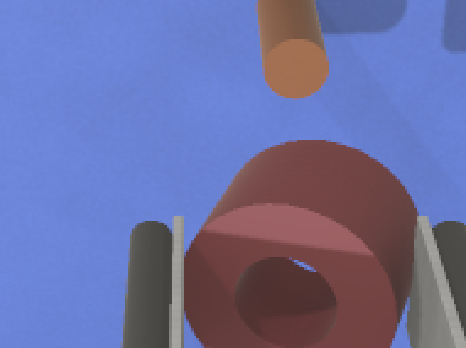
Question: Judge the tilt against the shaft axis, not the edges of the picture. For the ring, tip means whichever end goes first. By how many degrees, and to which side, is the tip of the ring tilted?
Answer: 18° to the right

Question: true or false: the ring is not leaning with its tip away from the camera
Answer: false

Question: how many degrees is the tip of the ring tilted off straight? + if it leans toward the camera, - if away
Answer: -5°

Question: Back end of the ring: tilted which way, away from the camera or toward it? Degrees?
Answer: Toward the camera, 5°

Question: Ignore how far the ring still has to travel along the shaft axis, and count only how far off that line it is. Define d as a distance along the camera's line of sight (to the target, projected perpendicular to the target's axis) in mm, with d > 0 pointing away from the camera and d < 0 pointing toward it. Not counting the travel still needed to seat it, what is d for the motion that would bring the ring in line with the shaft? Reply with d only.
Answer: -1
